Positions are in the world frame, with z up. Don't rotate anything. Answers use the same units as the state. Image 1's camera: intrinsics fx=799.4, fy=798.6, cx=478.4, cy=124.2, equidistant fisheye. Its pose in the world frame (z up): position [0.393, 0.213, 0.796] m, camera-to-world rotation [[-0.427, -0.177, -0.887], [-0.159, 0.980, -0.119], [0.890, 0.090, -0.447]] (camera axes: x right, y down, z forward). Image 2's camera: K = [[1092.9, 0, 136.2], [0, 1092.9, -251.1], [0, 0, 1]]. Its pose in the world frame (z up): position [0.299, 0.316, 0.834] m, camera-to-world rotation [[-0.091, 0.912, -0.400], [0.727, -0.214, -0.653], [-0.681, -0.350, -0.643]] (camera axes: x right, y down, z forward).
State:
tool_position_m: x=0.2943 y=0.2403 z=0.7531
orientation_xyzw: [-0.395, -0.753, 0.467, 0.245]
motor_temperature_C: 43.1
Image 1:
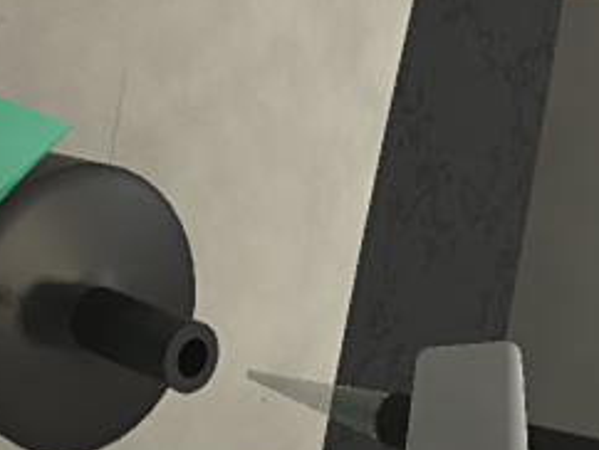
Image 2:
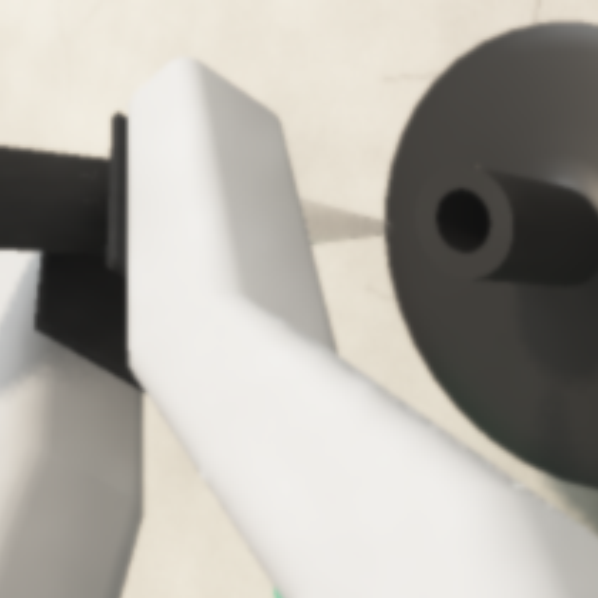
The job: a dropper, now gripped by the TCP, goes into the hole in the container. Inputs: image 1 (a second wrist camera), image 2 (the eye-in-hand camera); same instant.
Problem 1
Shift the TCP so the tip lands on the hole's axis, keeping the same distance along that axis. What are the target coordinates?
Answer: x=0.2923 y=0.2419 z=0.7531
